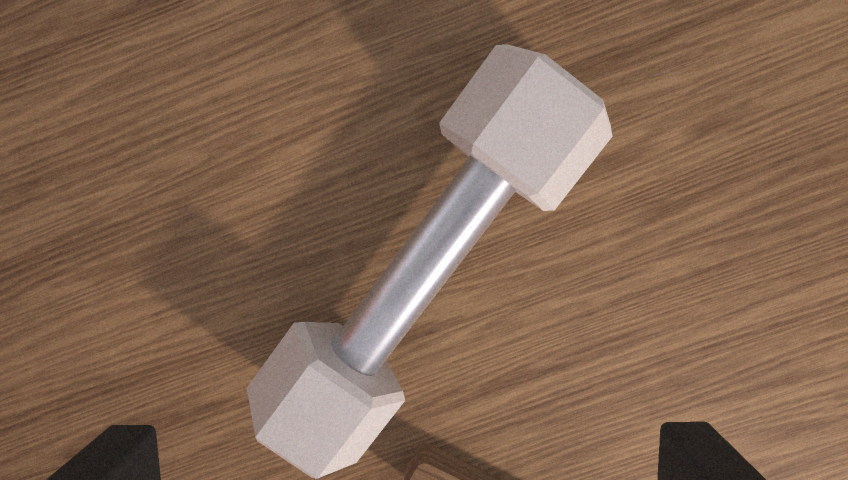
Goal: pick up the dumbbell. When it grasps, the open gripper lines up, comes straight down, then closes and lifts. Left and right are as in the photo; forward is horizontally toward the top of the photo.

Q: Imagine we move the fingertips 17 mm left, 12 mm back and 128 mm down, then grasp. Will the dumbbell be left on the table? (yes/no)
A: yes
